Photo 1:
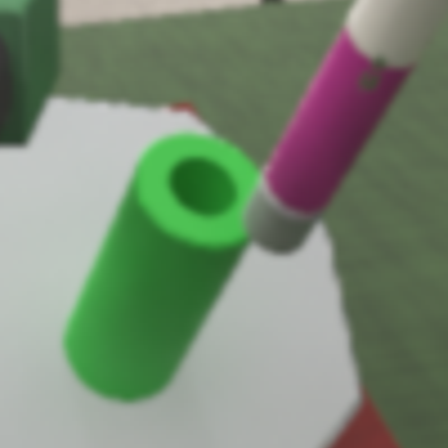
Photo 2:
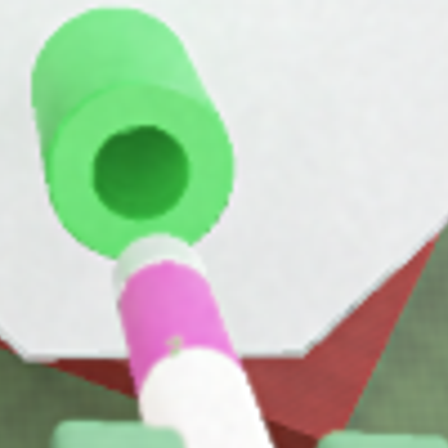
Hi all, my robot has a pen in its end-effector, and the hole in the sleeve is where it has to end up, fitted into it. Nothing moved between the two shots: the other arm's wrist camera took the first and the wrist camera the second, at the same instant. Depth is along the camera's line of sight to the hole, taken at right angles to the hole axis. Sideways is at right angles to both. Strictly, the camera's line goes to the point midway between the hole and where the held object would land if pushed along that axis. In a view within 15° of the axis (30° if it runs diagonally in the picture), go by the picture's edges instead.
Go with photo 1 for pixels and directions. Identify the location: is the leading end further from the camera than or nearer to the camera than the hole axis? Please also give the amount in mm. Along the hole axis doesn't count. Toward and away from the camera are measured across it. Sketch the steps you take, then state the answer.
Photo 1: leading end at (271, 230), hole at (203, 186)
Photo 2: leading end at (157, 276), hole at (140, 173)
Let g be the gap along the axis, d the offset away from photo 1's camera, and s the offset to the right in photo 1
s ≈ 9.3 mm
In photo 1 it looks -0.8 mm out along the axis: 0.65 g + 0.76 d - 0.04 s = -0.8
In photo 2 it looks -1.5 mm across the axis (right is positive): 1.0 d - 0.07 s = -1.5
Solving: g = 0.3 mm, d = -0.8 mm
Answer: nearer, 0.8 mm
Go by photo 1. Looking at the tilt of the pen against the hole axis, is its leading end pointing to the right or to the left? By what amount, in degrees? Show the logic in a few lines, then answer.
Leading end at (271, 230)
30 mm back along its center line: (371, 59)
If it were straight, that would be at (371, 59)
The difference has a component of 0.0 px to the right
At about 10.13 px/mm, that's 0.0 / 10.13 = 0.0 mm
Its back end leans asin(0.0 / 30) = 0° that way
Answer: 0°
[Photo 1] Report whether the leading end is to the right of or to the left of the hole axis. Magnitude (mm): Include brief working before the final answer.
Leading end at (271, 230), hole at (203, 186)
Gap along the axis ≈ 0.2 mm
Pushed straight in, it lands at (271, 230)
Its miss has a component of 81.3 px to the right
Scale that way ≈ 8.72 px/mm
Offset = 81.3 / 8.72 = 9.3 mm
Answer: right, 9.3 mm
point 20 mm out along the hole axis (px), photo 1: (259, 74)
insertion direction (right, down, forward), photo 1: [-0.31, 0.71, 0.64]
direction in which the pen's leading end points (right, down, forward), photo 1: [-0.31, 0.71, 0.64]
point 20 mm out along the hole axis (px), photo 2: (160, 233)
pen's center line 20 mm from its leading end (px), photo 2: (178, 346)
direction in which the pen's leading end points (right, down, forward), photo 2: [0.06, -0.33, 0.94]
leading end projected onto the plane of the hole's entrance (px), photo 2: (156, 276)
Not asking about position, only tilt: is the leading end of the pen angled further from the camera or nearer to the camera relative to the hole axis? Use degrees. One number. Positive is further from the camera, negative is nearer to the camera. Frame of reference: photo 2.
0
